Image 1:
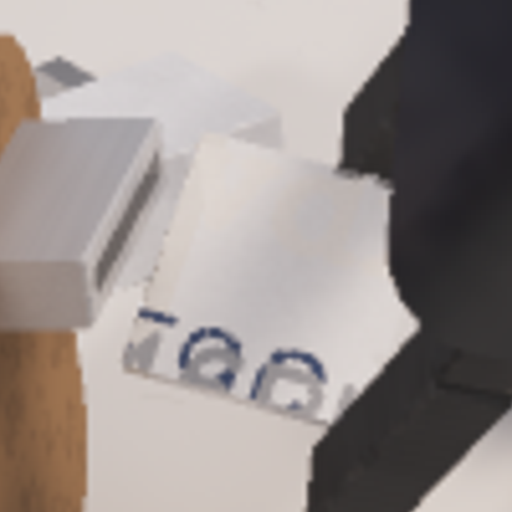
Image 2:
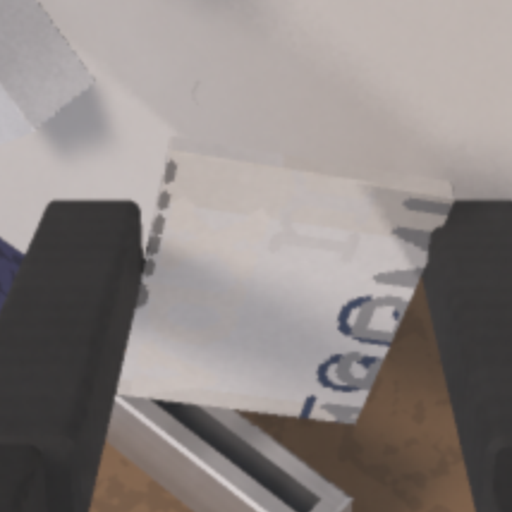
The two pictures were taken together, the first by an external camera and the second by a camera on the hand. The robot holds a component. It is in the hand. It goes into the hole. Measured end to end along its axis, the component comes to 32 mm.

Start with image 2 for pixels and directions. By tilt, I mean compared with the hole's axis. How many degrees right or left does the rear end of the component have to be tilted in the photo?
13.9° left.
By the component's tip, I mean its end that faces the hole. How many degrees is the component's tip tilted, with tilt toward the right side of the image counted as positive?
-13.9°
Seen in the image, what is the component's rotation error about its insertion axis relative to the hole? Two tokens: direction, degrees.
anticlockwise 40.0
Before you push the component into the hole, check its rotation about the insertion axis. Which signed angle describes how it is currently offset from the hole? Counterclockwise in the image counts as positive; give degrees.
+40.0°
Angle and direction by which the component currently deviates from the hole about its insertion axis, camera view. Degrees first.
40.0° counterclockwise
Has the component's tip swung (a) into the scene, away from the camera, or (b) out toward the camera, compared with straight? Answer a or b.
b
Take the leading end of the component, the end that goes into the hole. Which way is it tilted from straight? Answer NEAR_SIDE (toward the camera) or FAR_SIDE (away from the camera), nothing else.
NEAR_SIDE
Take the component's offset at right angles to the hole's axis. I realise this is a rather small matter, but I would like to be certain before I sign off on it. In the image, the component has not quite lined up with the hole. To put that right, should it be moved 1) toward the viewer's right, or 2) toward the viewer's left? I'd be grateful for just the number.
2
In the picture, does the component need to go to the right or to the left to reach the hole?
It needs to go to the left.
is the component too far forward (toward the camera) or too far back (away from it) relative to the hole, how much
too far back, 2.1 mm
